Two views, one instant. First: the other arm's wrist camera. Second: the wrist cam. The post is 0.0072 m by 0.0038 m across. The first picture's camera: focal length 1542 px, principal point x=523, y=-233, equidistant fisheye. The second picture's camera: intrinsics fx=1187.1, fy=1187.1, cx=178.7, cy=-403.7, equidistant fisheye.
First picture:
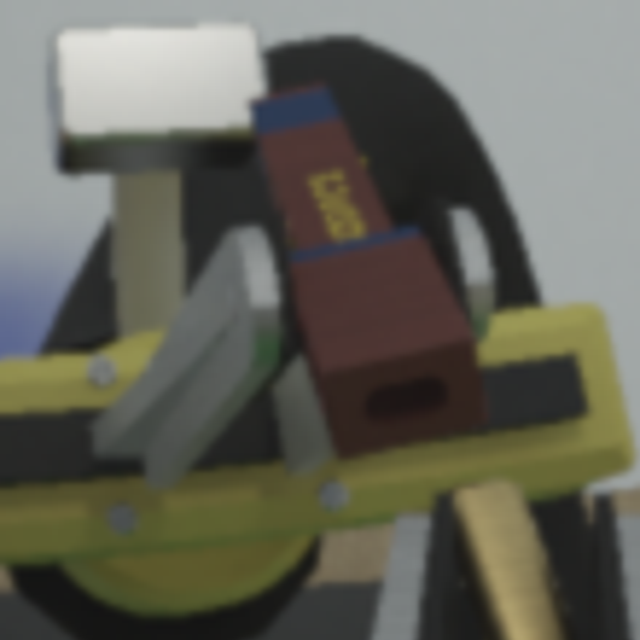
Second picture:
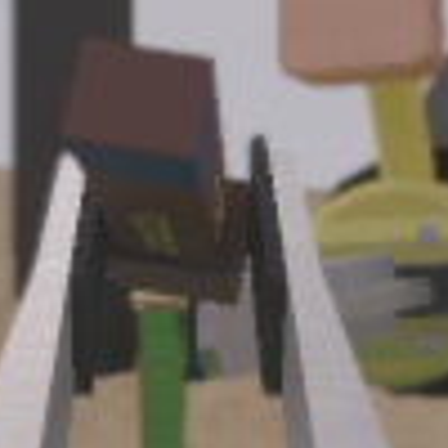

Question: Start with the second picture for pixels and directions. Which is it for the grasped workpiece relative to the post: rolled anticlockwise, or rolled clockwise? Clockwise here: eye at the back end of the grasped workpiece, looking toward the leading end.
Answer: Clockwise
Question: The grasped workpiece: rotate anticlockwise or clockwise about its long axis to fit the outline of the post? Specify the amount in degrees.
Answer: Anticlockwise, 11°
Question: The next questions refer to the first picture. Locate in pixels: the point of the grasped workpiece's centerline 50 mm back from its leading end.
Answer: x=305, y=156
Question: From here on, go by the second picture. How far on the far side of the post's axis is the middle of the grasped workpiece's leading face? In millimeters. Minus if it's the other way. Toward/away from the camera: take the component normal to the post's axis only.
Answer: -0.5
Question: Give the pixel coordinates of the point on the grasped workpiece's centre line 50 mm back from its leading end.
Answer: x=150, y=136
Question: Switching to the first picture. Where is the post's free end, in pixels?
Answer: x=475, y=488
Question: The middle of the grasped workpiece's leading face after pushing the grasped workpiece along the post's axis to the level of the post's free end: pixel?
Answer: x=438, y=496
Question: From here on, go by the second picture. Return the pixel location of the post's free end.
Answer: x=159, y=295
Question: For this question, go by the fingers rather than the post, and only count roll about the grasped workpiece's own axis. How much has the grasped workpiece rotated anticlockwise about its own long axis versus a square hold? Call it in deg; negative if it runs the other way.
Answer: -11
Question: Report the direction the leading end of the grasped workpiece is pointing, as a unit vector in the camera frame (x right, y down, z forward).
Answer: [0.06, 0.68, 0.73]
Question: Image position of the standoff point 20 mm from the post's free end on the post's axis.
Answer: x=158, y=206
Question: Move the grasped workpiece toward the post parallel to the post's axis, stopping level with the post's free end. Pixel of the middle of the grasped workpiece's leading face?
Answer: x=186, y=298
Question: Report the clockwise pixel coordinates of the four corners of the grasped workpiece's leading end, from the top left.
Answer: x=137, y=205, x=253, y=223, x=238, y=307, x=119, y=287
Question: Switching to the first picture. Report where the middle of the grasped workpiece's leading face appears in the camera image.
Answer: x=406, y=401
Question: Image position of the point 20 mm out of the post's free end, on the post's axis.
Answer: x=412, y=306
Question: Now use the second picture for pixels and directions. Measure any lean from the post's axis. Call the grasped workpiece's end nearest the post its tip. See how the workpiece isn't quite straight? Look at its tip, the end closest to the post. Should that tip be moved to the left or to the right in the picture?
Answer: Left
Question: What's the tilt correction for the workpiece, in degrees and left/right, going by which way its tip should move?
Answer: 4° left
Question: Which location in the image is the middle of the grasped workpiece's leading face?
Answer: x=186, y=256
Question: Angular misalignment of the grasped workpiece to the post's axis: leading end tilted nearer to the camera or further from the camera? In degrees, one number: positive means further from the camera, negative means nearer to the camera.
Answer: 22
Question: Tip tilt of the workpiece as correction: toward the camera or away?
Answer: As correction, the tip should be tilted 22° toward the camera.
